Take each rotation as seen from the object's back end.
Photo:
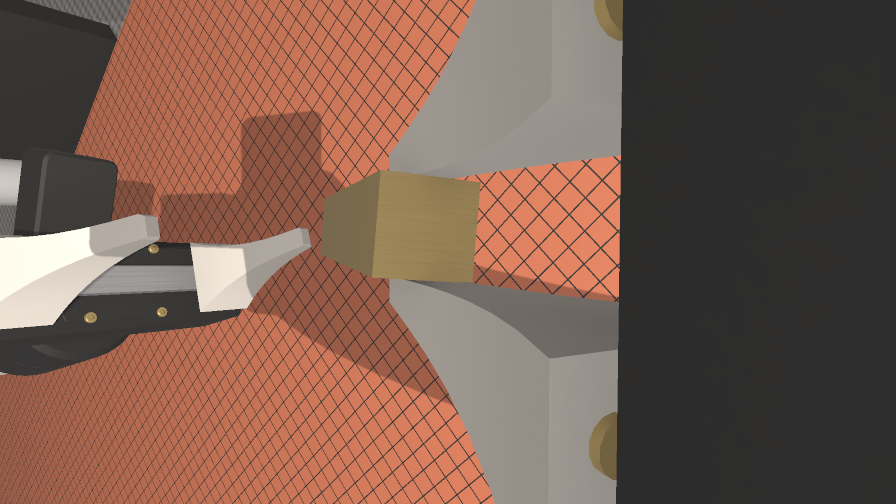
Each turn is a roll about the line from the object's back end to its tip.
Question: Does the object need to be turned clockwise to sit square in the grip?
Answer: No
